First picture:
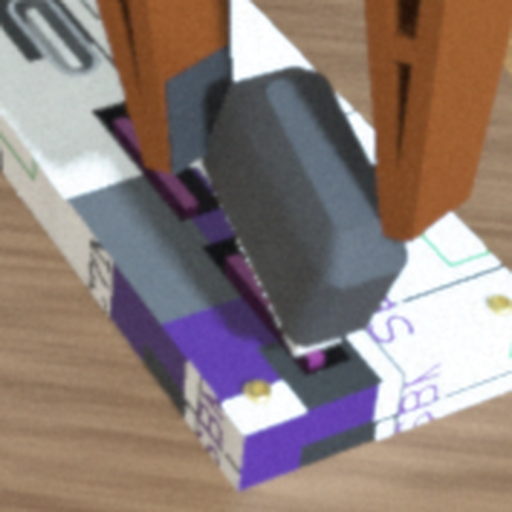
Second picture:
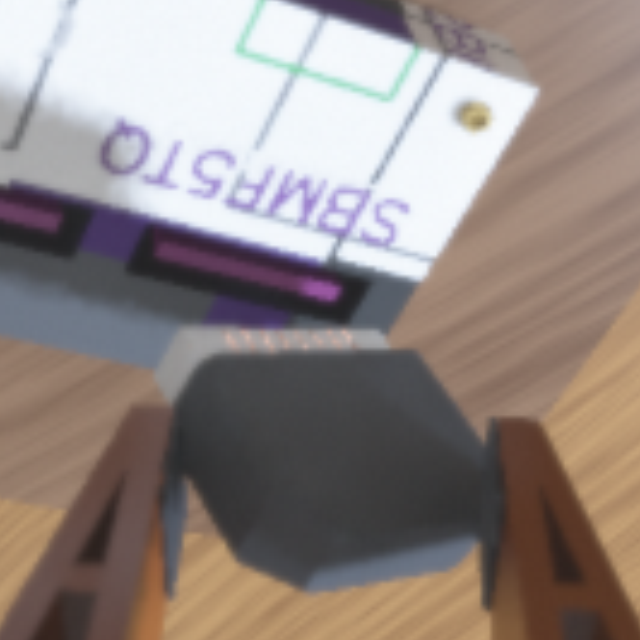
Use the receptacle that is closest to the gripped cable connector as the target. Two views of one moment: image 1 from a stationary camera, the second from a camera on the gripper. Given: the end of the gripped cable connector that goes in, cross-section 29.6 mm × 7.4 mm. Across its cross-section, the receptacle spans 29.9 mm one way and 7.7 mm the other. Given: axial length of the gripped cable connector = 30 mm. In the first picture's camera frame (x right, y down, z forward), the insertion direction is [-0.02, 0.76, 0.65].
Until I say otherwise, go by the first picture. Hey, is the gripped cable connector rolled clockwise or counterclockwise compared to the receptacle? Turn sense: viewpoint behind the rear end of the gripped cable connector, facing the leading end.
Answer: clockwise

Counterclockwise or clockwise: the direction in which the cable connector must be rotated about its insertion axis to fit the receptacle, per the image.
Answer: counterclockwise

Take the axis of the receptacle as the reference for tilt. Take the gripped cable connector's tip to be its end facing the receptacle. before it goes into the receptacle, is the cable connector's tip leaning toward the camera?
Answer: no

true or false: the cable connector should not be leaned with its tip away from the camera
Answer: true

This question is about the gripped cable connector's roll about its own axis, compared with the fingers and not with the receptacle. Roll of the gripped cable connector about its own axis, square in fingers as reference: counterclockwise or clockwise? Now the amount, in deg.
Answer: clockwise, 31°

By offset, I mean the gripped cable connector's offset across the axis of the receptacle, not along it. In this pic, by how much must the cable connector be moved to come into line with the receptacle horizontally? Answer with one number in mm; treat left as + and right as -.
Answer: -1 mm

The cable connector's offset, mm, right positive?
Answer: -1 mm

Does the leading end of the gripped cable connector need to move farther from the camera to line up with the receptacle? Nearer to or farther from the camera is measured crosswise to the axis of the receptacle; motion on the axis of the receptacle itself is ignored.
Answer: yes

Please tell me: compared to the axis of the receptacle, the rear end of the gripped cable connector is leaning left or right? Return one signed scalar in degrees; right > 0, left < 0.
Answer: 11

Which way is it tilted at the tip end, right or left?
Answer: left
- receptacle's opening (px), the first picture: x=274, y=301
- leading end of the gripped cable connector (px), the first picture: x=272, y=259
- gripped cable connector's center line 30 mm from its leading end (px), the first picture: x=329, y=150
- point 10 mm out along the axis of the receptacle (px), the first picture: x=280, y=251
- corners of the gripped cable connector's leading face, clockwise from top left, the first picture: x=207, y=180, x=252, y=167, x=340, y=342, x=294, y=356
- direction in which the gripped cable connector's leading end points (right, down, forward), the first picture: [-0.16, 0.51, 0.85]
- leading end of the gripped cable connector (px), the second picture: x=269, y=350
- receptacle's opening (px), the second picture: x=251, y=276
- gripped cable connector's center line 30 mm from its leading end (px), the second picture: x=401, y=553
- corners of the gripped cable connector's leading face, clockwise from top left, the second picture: x=178, y=326, x=376, y=327, x=347, y=370, x=151, y=375
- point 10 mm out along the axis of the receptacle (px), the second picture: x=265, y=332
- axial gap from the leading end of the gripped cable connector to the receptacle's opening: 10 mm
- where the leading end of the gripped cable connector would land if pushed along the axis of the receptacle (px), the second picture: x=255, y=292
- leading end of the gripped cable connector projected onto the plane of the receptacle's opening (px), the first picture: x=266, y=312

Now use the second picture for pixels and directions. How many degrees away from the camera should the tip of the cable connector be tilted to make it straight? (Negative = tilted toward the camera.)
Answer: 12°

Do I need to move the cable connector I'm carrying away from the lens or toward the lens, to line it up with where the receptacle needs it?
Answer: I need to move it toward the lens.
